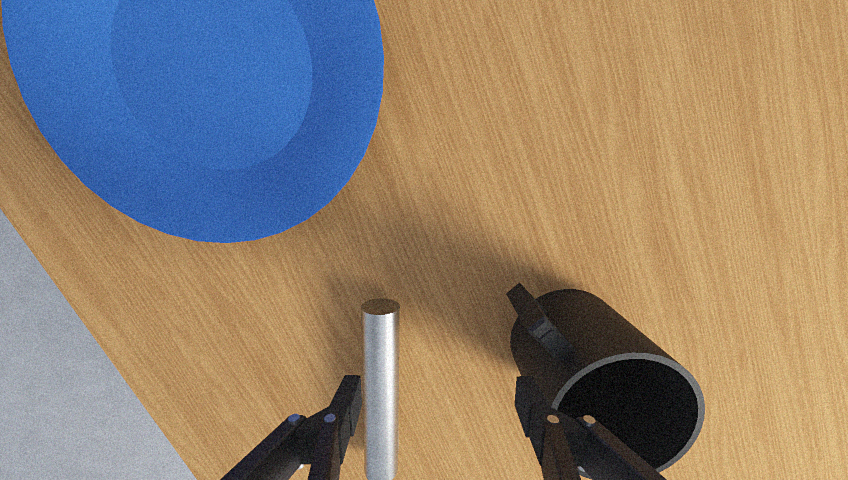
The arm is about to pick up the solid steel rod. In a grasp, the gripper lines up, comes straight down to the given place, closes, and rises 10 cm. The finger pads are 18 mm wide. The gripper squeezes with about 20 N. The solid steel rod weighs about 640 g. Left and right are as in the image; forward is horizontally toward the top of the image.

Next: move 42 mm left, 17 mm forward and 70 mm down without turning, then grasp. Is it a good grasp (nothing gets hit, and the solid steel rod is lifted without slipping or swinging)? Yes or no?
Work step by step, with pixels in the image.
Open fingertips: (319, 302) and (432, 303)
Their height above the table: 11 mm
Way in: clear.
The fingers overlap it by 16 mm from their tips.
Width at the pads: 26 mm
Once gripped, the pads press on it head-on.
Weight: about 640 g
Center of mass: (380, 392), 69 mm horizontally from the middle of where it's gripped
That's more twist than the pads can resist.
Answer: No

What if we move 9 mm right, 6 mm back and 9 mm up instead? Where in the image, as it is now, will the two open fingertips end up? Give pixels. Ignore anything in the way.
(376, 413) and (537, 414)

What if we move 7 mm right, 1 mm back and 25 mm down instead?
(381, 362) and (517, 363)
